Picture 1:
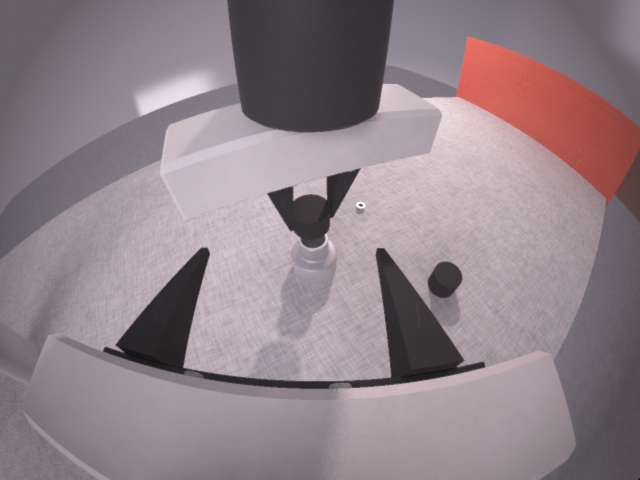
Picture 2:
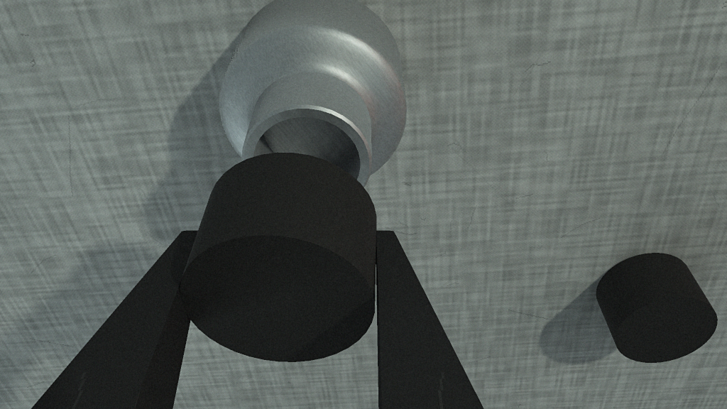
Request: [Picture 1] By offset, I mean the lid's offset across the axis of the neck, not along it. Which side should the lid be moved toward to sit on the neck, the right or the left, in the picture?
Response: right
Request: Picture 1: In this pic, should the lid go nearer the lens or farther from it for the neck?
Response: Farther
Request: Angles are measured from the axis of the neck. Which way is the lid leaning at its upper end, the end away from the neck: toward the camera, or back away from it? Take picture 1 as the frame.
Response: Toward the camera
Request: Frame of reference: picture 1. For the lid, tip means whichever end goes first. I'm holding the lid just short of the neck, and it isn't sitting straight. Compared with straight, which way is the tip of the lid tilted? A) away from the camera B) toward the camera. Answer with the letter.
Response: A
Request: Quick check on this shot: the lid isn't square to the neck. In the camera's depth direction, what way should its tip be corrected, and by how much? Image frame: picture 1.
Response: Toward the camera, 4.0°
